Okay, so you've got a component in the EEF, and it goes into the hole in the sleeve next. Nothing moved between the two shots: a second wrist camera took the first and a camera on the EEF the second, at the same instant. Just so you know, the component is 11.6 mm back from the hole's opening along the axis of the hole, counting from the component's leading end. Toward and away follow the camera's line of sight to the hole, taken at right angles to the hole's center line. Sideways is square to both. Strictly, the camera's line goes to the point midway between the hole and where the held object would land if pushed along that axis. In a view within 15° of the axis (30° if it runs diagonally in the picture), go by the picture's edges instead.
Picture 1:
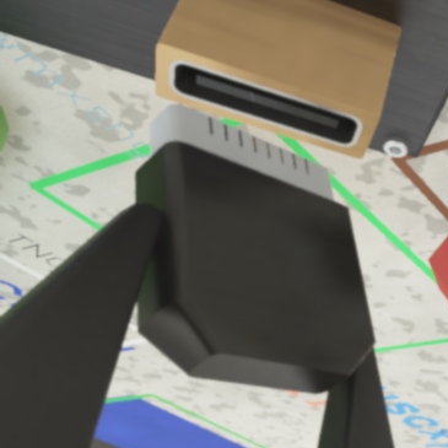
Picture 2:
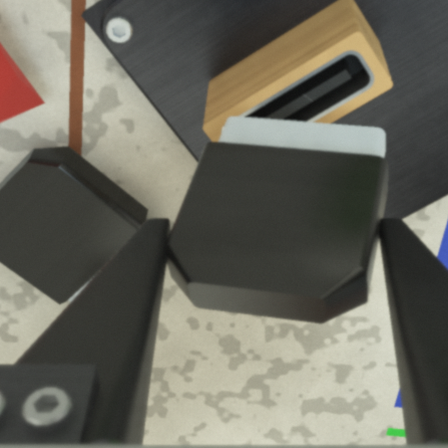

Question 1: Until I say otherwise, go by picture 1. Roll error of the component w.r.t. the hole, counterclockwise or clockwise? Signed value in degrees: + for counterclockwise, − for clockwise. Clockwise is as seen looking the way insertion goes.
-29.5
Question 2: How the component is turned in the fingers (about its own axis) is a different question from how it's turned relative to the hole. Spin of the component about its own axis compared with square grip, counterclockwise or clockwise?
counterclockwise
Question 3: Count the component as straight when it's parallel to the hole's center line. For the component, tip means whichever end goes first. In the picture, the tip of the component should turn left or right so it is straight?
right
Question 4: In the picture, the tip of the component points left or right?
left
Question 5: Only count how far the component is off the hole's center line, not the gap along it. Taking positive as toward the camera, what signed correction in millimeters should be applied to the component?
-1.4 mm
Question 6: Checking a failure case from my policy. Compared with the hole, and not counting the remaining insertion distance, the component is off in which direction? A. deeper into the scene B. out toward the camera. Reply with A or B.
B
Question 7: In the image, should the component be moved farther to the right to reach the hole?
Yes
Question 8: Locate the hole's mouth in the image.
[267, 105]
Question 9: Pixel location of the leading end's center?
[246, 149]
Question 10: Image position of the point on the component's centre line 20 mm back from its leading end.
[258, 247]
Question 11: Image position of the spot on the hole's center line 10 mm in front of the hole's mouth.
[252, 148]
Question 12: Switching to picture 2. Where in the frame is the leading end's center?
[305, 135]
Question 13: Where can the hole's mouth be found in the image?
[296, 106]
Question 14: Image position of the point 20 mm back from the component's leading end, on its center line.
[284, 208]
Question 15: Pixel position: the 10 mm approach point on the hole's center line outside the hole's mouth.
[298, 127]
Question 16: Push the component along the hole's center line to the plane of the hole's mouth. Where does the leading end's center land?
[303, 110]
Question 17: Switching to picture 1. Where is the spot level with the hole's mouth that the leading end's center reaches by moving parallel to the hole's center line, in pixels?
[264, 99]
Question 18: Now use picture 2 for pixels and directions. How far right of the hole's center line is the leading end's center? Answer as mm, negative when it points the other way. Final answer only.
+1.3
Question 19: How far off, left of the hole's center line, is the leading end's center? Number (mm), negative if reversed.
-1.3
